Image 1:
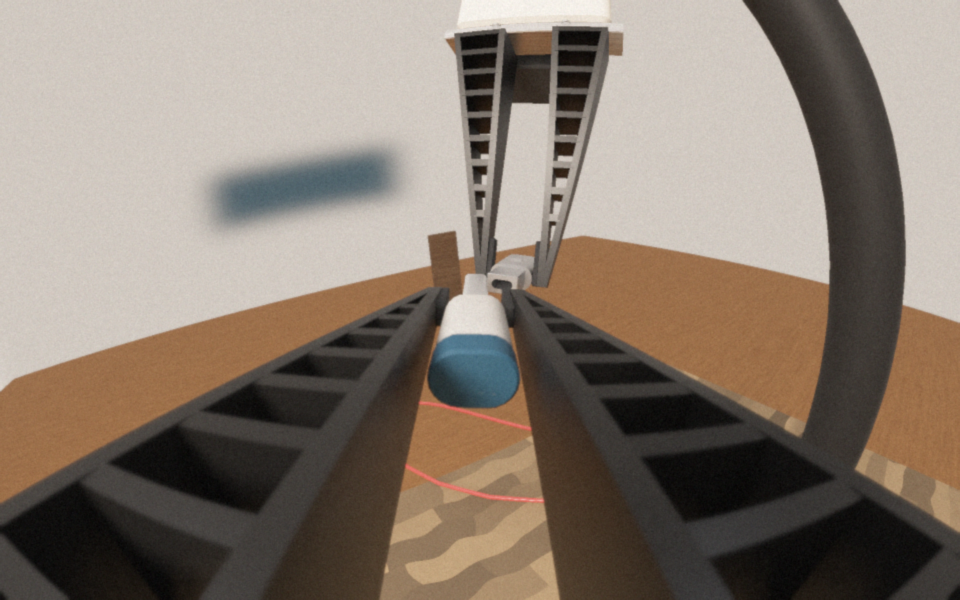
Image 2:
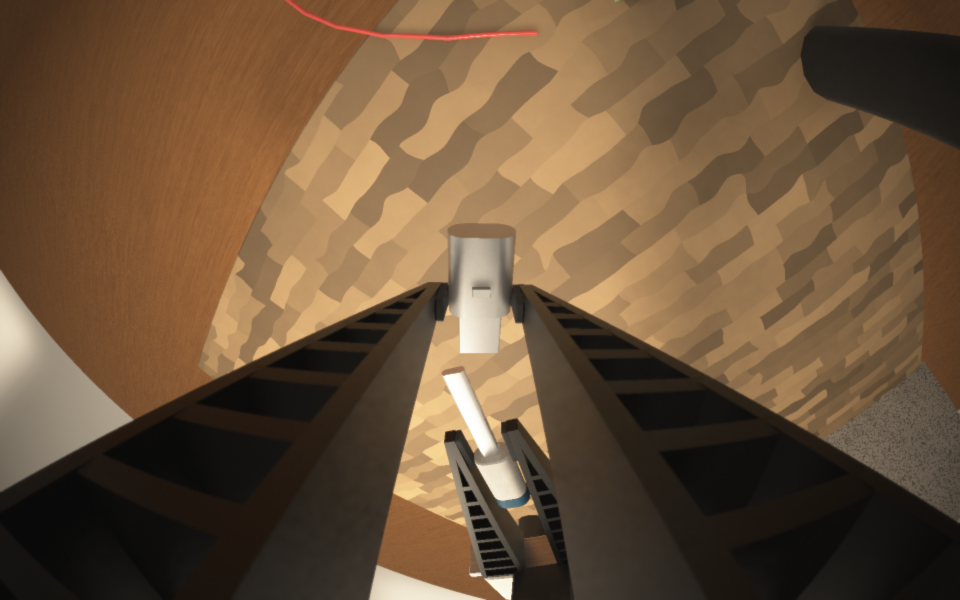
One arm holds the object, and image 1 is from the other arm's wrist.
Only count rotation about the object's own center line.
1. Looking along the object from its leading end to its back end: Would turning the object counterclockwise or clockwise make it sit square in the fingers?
Counterclockwise

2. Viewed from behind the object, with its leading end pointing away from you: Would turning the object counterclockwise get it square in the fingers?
No

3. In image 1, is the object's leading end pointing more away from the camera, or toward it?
Toward
